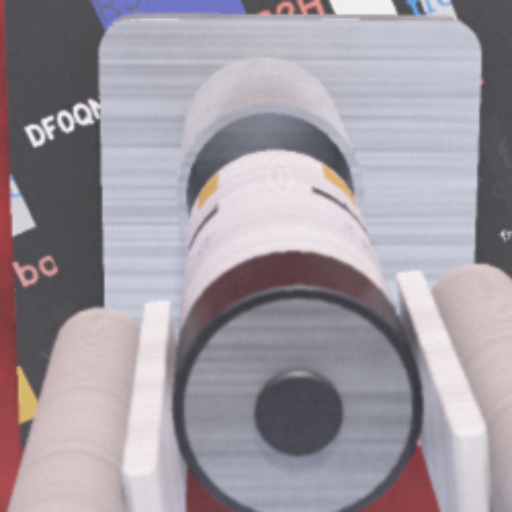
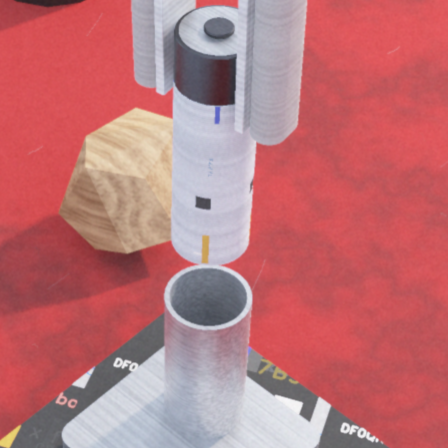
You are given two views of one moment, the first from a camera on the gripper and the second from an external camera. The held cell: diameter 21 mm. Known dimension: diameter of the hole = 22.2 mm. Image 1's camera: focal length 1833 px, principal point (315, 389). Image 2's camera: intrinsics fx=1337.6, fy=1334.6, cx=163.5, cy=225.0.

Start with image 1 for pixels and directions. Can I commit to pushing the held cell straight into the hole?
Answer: Yes. It's lined up and straight, so slide it straight in.
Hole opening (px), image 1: (270, 197)
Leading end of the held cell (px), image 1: (275, 237)
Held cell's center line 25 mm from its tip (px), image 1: (282, 285)
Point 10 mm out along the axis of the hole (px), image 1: (272, 211)
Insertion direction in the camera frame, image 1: [-0.05, -0.29, 0.96]
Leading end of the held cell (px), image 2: (210, 238)
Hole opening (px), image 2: (208, 296)
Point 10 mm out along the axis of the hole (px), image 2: (209, 272)
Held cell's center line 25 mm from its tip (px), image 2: (212, 171)
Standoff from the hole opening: 24.1 mm
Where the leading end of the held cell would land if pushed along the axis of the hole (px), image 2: (207, 297)
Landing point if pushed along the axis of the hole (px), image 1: (270, 199)
